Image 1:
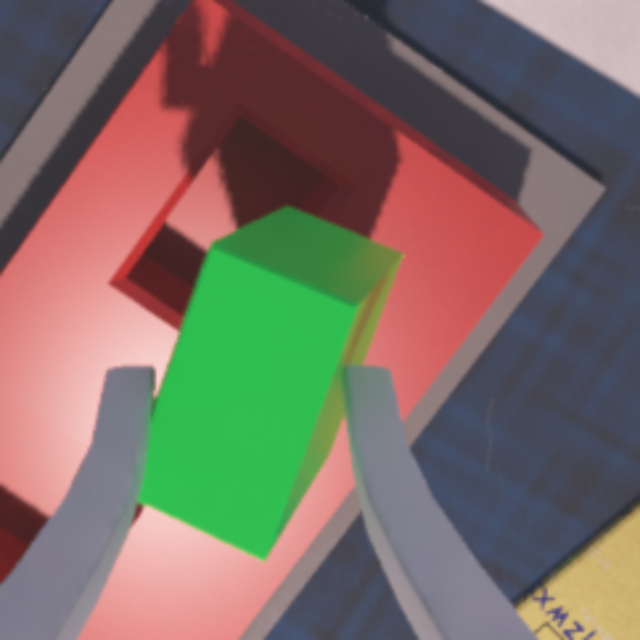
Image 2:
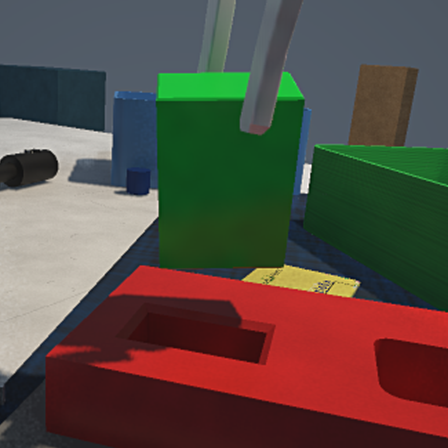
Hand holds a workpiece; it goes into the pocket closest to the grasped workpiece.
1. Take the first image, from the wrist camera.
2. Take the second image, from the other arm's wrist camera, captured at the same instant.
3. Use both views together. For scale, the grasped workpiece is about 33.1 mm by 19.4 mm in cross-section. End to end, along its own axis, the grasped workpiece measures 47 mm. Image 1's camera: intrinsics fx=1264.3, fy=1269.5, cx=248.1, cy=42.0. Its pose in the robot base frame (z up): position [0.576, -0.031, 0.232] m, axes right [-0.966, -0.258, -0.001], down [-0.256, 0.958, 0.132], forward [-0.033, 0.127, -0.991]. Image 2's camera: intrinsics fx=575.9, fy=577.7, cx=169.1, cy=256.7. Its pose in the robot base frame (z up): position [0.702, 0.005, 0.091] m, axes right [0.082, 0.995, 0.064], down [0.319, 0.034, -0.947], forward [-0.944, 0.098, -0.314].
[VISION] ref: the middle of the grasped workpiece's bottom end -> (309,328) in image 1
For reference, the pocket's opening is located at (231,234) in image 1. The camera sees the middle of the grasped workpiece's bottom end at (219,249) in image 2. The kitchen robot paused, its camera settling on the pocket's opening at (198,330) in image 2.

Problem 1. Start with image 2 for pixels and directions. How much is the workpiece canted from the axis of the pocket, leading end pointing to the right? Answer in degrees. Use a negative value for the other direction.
2
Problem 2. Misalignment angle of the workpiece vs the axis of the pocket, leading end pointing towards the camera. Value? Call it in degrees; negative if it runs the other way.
-16
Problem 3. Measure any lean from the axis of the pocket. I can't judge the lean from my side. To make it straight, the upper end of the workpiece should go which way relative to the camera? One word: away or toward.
away
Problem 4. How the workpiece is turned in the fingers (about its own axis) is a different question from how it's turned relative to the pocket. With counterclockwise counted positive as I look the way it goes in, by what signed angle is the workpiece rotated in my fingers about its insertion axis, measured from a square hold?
-20°
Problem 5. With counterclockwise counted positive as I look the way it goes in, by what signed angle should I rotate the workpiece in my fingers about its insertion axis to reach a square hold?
20°
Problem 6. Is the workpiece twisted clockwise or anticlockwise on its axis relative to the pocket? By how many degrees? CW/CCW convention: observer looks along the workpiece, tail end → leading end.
anticlockwise, 16°
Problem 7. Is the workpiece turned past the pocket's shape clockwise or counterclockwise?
counterclockwise
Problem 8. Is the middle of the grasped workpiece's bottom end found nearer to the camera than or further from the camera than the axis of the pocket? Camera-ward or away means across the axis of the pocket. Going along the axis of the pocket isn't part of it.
further
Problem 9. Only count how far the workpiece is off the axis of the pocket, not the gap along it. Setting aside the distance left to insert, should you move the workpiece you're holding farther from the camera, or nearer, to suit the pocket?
Nearer
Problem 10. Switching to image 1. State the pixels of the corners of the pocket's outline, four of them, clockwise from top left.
(240,117), (340,187), (222,348), (123,281)
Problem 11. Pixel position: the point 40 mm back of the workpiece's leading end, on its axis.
(249,388)
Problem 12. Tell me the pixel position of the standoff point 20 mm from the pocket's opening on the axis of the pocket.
(229,271)
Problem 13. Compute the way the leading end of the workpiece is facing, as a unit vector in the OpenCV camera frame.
[0.23, 0.03, 0.97]
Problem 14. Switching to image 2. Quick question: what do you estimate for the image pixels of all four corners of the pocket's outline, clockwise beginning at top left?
(149,305), (267,326), (258,360), (124,335)
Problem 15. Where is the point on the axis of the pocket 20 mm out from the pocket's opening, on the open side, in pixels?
(205,259)
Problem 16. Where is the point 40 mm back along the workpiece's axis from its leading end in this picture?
(225,111)
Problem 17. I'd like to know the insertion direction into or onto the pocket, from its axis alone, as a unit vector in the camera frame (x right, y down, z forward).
[-0.06, 0.95, 0.31]
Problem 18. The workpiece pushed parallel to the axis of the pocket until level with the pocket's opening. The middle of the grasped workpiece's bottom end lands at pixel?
(213,309)
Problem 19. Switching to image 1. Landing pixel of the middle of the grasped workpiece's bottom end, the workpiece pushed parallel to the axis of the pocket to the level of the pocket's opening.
(304,290)
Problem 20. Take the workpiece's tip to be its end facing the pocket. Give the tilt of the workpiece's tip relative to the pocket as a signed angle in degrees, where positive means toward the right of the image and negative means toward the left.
+13°
